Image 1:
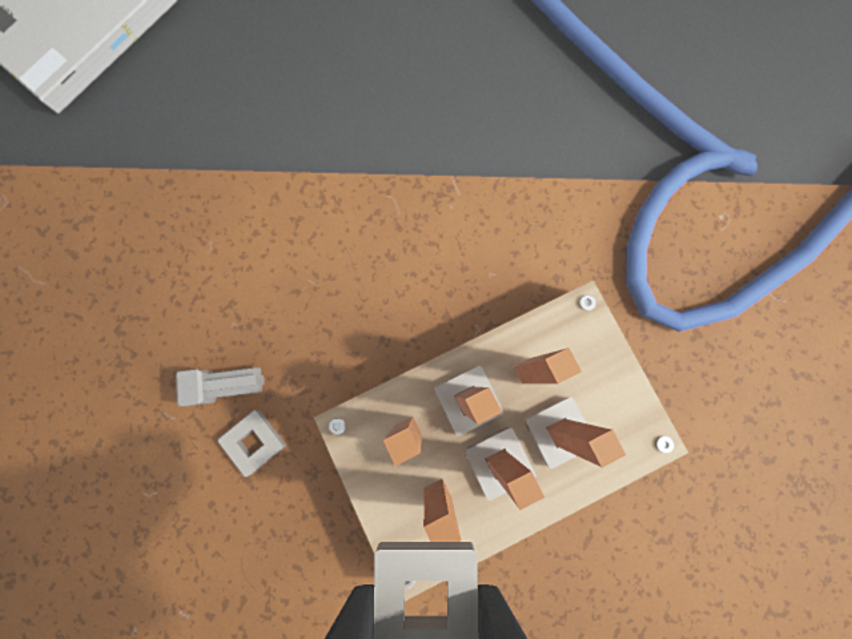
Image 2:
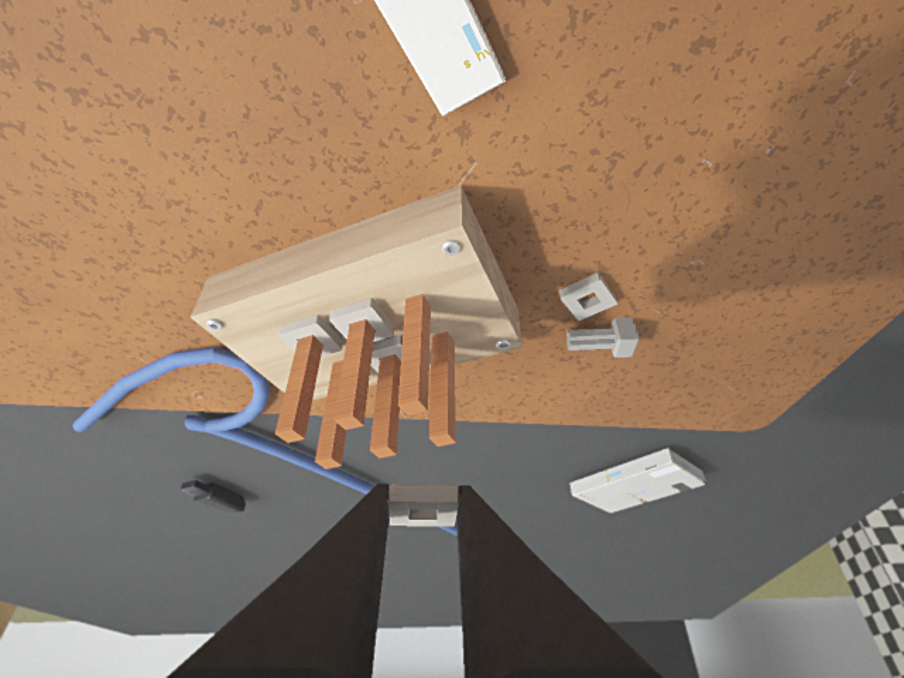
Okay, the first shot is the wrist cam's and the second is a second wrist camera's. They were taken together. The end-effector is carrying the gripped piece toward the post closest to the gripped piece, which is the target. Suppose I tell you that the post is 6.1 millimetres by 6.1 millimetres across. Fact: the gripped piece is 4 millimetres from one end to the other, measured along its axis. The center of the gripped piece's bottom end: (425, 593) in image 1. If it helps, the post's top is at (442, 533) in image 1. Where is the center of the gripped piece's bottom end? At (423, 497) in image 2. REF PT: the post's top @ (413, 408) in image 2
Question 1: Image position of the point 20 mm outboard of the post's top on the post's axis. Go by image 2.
(409, 478)

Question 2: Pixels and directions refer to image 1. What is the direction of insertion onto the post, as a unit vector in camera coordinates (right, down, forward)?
[0.00, 0.14, 0.99]

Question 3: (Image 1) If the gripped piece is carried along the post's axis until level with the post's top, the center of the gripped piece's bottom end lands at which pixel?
(425, 541)

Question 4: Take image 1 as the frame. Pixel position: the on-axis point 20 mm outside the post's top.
(446, 570)

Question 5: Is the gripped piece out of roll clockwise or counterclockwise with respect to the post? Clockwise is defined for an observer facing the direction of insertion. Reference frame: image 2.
Clockwise

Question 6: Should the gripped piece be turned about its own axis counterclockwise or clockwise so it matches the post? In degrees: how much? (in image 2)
Counterclockwise, 26.1°

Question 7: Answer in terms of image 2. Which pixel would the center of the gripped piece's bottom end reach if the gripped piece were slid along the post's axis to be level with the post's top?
(426, 405)

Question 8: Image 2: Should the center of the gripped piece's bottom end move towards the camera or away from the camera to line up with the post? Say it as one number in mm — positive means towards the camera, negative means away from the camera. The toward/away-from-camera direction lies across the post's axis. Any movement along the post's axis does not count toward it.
-1.5

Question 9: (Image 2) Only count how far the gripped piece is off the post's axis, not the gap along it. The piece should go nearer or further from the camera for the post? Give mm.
Further, 1.5 mm.

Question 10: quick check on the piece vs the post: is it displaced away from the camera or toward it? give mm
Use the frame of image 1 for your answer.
away from the camera, 1.3 mm
